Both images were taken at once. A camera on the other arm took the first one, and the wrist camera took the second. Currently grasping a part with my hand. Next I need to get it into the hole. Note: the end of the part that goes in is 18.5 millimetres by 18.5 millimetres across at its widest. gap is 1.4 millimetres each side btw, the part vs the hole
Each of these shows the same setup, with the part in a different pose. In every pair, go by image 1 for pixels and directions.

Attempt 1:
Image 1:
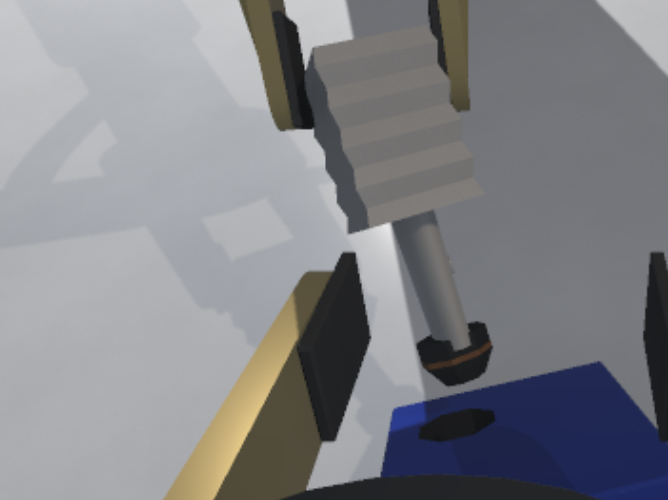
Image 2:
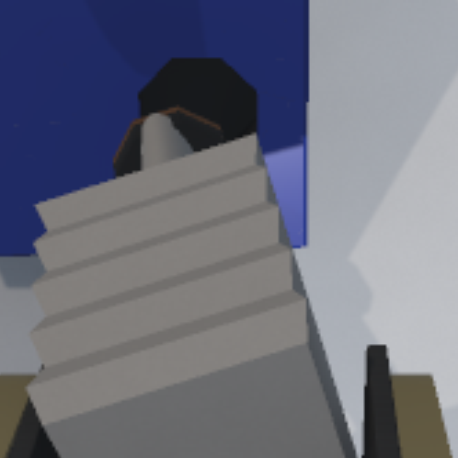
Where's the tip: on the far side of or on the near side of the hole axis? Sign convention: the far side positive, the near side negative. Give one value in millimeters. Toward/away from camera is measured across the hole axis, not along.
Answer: 0.1
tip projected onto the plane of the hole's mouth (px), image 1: (473, 420)
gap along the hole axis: 12.5 mm

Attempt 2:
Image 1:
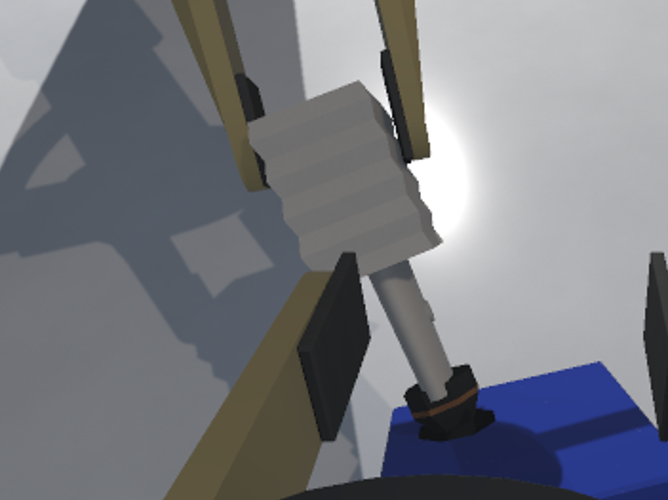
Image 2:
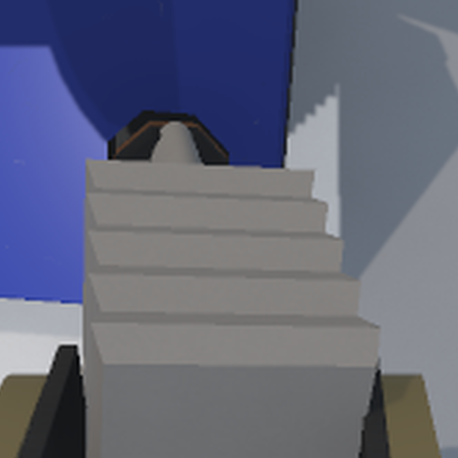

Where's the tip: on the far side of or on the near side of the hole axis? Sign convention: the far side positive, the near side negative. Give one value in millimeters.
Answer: -3.1
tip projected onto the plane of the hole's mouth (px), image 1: (457, 428)
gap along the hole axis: 1.7 mm

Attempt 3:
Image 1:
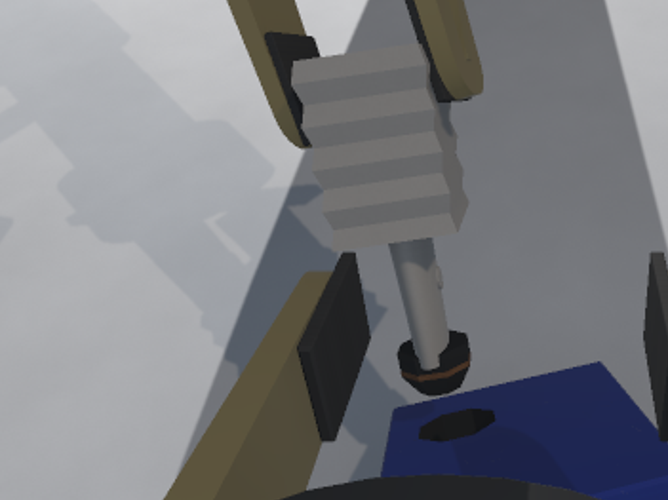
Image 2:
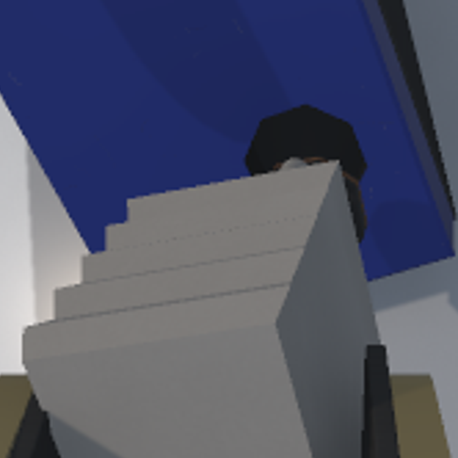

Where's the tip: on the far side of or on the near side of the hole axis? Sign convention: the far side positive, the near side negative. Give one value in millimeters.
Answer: 2.7
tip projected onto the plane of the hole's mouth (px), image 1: (449, 422)
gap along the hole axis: 10.8 mm

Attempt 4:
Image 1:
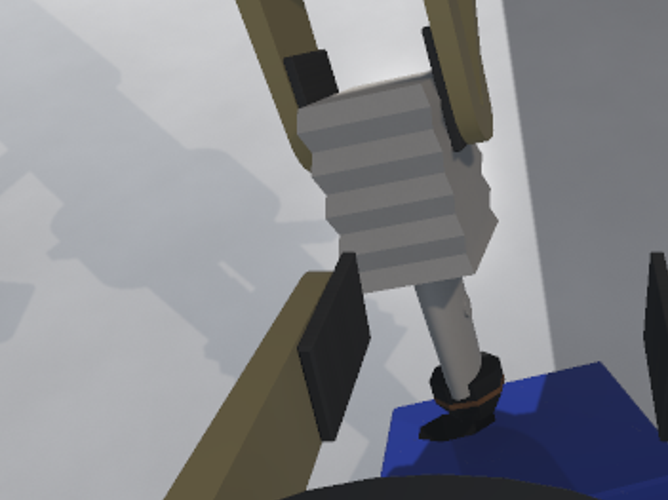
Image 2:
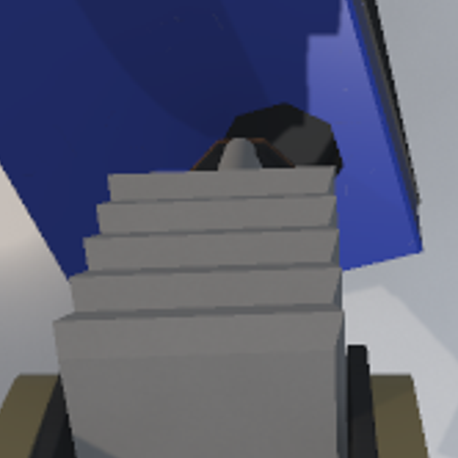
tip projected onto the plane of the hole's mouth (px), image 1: (478, 419)
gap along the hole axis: 3.0 mm
